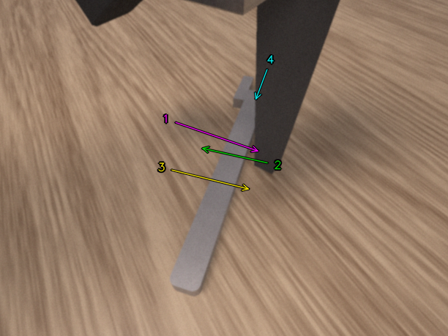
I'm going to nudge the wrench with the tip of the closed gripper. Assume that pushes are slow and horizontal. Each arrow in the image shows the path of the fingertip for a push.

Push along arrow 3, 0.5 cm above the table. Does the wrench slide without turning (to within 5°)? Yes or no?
No

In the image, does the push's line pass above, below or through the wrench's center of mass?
Below it

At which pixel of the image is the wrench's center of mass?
(237, 146)

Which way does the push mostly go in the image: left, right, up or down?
right

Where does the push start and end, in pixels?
From (171, 169) to (248, 188)
